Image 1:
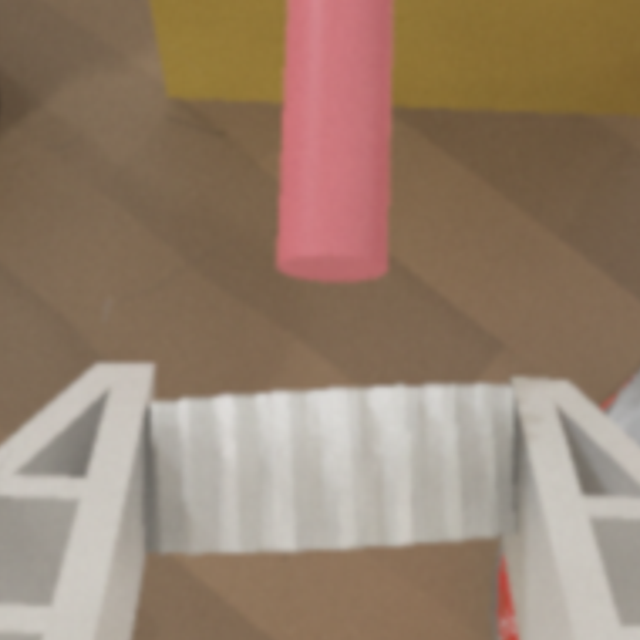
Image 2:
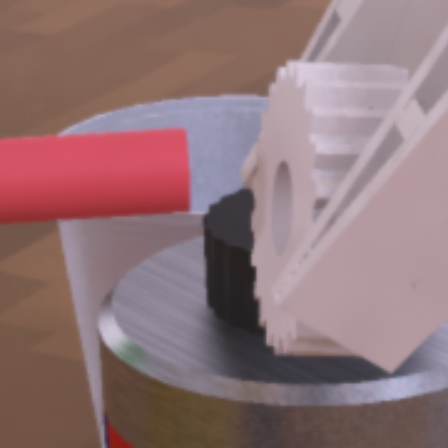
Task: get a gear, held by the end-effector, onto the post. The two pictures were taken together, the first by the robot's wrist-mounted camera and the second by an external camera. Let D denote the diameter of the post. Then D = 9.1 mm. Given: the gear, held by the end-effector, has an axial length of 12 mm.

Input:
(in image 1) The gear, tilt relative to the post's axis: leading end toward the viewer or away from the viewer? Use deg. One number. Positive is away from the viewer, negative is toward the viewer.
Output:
-8
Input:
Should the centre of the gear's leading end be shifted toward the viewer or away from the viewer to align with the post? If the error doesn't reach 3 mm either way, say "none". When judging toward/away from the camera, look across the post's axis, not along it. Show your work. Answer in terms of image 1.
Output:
Image 1: leading end at (326, 397), post at (332, 268)
Image 2: leading end at (281, 208), post at (187, 170)
Let g be the gap along the axis, d the offset away from image 1's camera, and s the offset to the right in image 1
s ≈ -0.1 mm
In image 1 it looks 10.9 mm out along the axis: 0.97 g + 0.24 d = 10.9
In image 2 it looks 4.8 mm across the axis (down is positive): 0.93 d - 0.36 s = 4.8
Solving: g = 10.0 mm, d = 5.1 mm
Answer: toward
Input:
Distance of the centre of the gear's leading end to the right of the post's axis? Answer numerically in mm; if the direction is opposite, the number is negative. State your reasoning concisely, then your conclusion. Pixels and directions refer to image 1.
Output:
Leading end at (326, 397), post at (332, 268)
Gap along the axis ≈ 10.0 mm
Pushed straight on, it lands at (330, 282)
Its miss has a component of 1.2 px to the left
Scale that way ≈ 11.84 px/mm
Offset = 1.2 / 11.84 = 0.1 mm
Answer: -0.1
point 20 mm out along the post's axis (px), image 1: (324, 509)
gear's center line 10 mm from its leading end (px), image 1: (333, 516)
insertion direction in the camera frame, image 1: [0.03, -0.97, 0.24]
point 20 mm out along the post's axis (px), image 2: (373, 158)
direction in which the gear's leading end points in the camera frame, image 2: [-0.99, -0.03, -0.15]
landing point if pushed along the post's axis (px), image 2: (189, 214)
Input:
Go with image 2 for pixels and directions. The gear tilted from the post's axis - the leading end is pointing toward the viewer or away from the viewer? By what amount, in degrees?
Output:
7 degrees toward
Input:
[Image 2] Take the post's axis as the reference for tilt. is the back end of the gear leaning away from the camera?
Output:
yes
